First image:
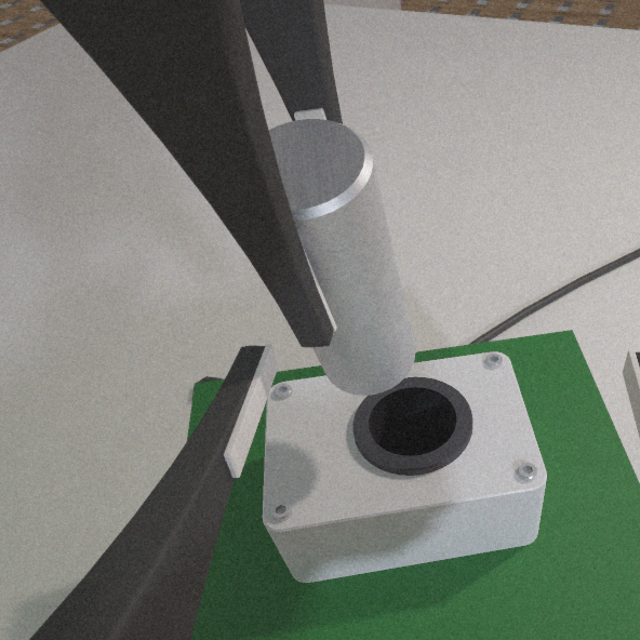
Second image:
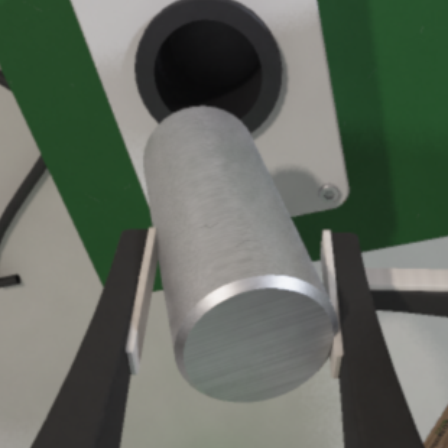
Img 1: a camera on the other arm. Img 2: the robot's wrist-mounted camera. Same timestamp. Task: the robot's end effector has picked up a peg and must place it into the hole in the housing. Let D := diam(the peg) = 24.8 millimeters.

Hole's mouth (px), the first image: (412, 420)
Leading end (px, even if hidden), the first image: (369, 356)
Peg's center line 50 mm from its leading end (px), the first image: (320, 217)
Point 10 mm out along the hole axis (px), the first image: (409, 397)
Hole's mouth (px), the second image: (208, 76)
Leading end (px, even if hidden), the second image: (199, 159)
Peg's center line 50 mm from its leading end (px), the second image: (242, 296)
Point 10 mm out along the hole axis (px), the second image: (205, 91)
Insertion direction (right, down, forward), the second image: [0.03, -0.61, 0.79]
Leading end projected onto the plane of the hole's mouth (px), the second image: (208, 114)
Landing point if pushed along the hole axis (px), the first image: (381, 417)
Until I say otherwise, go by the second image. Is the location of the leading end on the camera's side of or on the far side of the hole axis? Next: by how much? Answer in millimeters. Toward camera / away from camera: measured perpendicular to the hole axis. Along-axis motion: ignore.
Far side, 9 mm
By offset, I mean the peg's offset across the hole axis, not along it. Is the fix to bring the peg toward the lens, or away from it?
Toward the lens, 9 mm.
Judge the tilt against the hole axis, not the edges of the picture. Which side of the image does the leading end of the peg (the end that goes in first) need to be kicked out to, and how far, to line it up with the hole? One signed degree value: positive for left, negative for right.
-13°
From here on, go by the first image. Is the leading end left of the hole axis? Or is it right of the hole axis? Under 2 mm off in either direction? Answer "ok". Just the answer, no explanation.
Left
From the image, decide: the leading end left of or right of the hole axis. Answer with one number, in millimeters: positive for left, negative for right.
9
